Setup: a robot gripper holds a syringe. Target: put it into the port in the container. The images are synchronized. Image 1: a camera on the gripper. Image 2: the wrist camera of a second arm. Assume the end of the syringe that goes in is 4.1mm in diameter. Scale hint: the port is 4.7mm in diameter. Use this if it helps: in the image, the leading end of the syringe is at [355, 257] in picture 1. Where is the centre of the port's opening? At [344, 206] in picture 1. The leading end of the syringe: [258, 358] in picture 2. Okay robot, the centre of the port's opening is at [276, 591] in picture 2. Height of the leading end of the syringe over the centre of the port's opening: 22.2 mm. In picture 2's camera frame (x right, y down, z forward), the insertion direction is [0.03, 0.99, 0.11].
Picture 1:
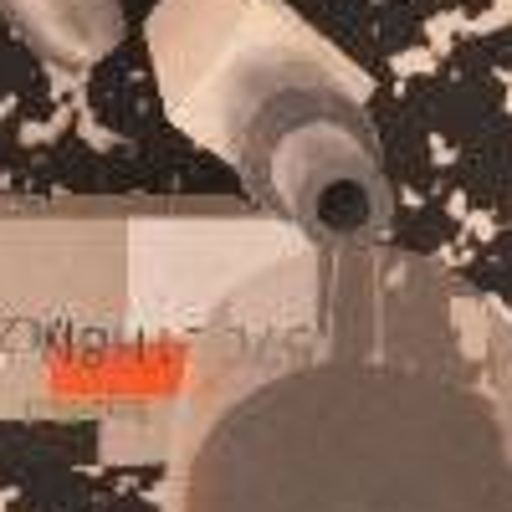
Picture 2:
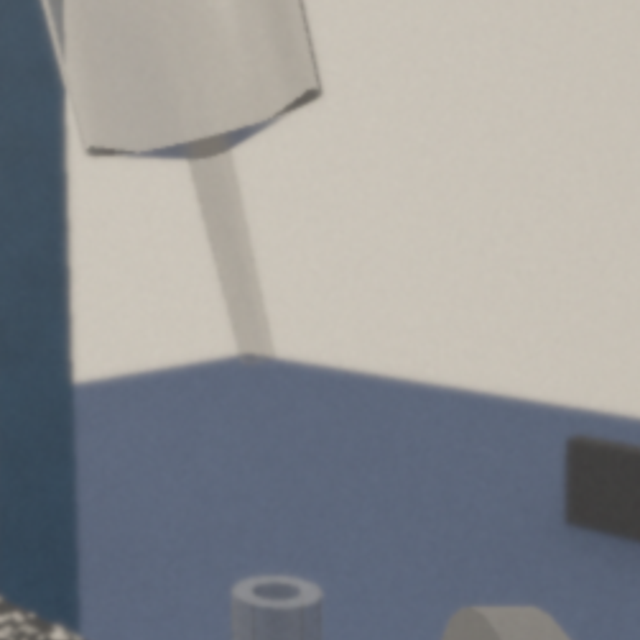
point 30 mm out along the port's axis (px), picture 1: [393, 278]
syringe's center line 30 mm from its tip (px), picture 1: [355, 460]
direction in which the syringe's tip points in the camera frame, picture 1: [0.00, -0.32, 0.95]
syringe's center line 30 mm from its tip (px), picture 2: [182, 43]
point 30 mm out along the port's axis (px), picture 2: [273, 276]
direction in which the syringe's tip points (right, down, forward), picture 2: [0.26, 0.94, 0.20]
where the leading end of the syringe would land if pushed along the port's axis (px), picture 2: [260, 587]
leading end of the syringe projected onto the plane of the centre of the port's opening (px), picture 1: [323, 206]

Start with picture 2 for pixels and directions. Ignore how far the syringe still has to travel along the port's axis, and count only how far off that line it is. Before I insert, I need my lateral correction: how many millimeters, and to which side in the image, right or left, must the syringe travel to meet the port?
2 mm, right

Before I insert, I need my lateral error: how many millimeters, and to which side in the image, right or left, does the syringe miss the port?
2 mm, left

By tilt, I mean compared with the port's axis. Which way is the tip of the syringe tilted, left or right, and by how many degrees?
Right, 12.1 degrees

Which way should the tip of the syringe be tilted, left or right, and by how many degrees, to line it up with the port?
Left, 12.1 degrees

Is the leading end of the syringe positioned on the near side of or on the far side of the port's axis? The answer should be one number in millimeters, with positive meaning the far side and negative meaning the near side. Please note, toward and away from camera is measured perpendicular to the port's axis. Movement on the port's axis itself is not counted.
1

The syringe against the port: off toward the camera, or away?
away

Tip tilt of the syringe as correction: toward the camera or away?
As correction, the tip should be tilted 8.2° toward the camera.
